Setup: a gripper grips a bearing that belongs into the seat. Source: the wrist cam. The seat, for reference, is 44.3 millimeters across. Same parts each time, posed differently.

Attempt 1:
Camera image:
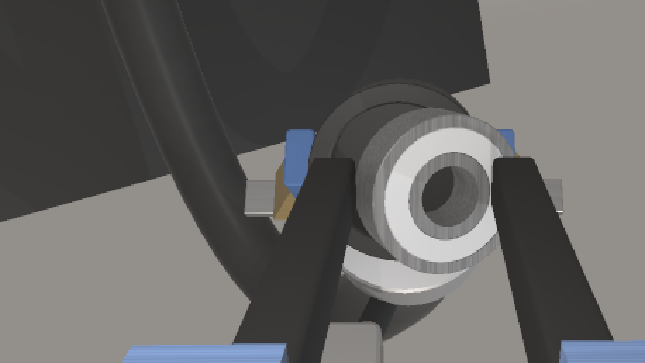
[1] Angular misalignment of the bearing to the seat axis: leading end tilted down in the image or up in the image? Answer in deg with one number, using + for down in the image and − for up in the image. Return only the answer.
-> -1

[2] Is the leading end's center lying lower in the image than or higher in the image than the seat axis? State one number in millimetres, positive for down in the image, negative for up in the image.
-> -1.1

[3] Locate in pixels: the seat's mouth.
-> (399, 174)

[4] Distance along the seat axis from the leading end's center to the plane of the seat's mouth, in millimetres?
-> Unclear from nearly end-on: about 11 to 33 mm. A look from the side would settle it.

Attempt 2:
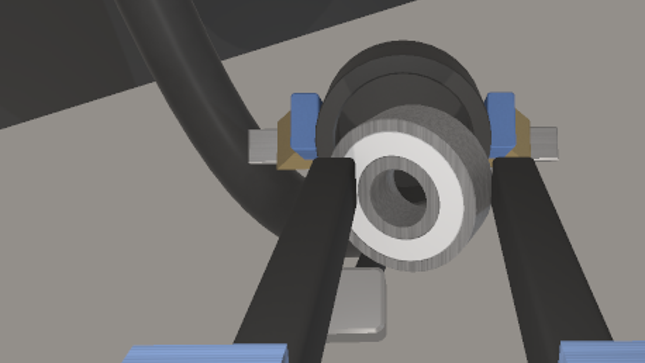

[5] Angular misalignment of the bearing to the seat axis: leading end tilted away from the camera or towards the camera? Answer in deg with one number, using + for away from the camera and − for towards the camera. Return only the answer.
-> 1

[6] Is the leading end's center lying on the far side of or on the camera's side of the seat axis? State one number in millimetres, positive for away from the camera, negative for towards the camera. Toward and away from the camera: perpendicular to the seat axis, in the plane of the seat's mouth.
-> 1.7

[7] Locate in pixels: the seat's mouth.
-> (403, 142)

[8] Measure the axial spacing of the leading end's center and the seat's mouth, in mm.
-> 28.4
